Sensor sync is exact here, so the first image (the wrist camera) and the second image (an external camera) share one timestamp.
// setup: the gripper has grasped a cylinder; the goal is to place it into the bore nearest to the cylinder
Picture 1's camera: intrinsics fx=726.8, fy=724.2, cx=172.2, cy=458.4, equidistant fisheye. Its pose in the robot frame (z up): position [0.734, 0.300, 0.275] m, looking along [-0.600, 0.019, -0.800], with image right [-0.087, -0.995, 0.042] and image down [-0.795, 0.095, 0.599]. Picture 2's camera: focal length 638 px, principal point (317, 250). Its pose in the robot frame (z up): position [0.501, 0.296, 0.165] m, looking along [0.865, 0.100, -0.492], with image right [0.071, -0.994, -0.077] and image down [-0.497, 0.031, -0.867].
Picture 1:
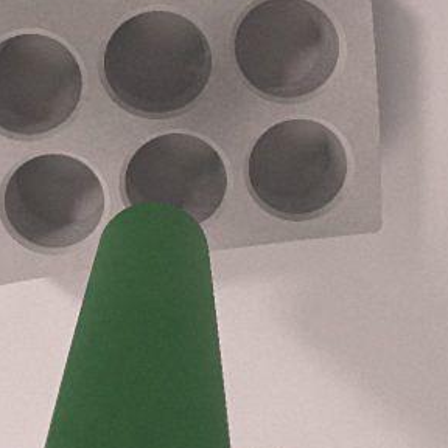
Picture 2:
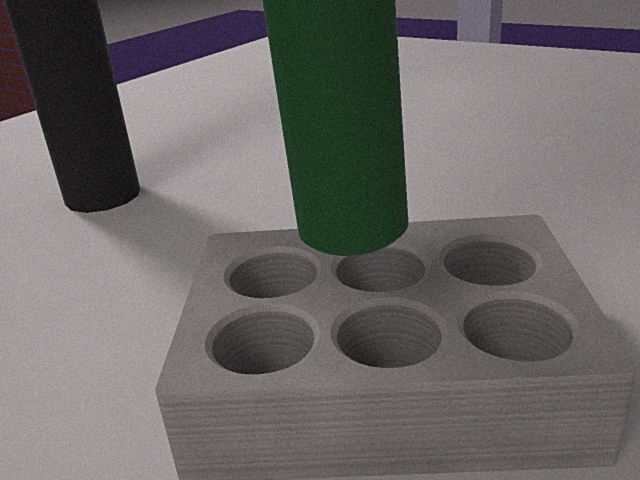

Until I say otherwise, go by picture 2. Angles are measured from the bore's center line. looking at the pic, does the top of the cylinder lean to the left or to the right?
left
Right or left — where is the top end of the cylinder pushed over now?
It is pushed over to the left.
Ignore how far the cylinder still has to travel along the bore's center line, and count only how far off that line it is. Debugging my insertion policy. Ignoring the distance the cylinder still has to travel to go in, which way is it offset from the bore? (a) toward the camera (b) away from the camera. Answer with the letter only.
a
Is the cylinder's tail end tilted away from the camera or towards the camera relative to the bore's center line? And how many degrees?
0 deg
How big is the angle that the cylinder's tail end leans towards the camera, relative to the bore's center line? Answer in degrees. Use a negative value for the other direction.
0
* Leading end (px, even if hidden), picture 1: (153, 251)
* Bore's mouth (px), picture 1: (176, 183)
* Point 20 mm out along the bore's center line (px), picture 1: (179, 200)
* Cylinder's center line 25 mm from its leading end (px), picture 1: (150, 285)
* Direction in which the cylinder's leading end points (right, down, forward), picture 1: [0.00, -0.60, 0.80]
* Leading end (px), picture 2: (353, 231)
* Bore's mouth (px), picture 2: (388, 329)
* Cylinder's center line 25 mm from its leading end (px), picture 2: (344, 148)
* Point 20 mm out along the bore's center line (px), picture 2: (387, 278)
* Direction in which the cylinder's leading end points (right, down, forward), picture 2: [0.12, 0.87, 0.48]
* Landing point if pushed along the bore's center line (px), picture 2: (360, 346)
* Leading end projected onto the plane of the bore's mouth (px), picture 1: (151, 209)
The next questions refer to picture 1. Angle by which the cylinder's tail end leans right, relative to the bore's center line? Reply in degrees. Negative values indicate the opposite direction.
-3
